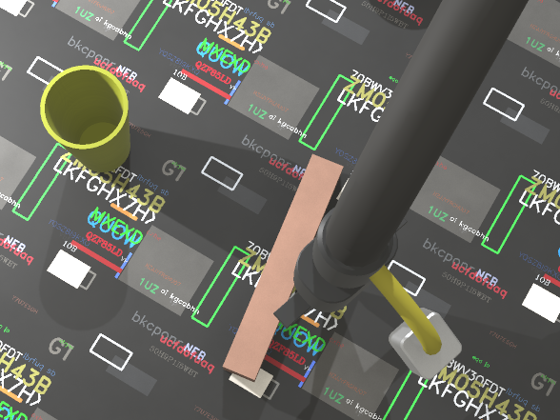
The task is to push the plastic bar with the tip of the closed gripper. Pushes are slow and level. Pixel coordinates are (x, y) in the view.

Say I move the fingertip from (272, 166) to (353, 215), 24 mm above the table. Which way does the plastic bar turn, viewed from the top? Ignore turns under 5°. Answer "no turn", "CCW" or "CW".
CW

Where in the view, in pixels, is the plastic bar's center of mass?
(283, 267)

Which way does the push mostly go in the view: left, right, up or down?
right
